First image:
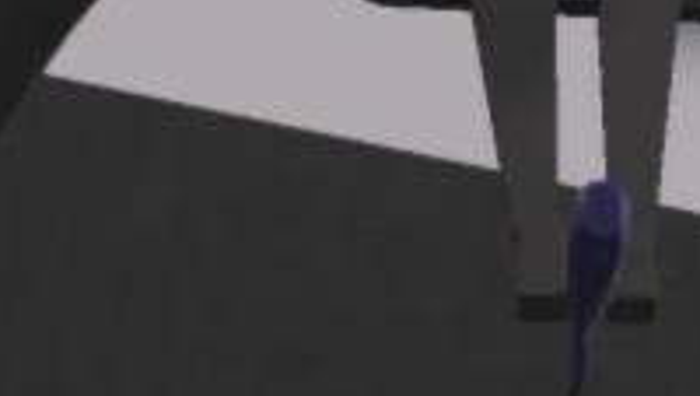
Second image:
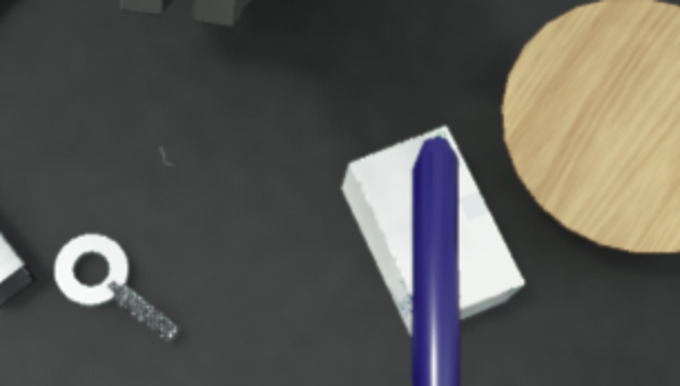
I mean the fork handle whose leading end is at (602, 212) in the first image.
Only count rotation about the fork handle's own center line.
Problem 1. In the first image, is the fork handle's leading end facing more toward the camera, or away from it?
Toward
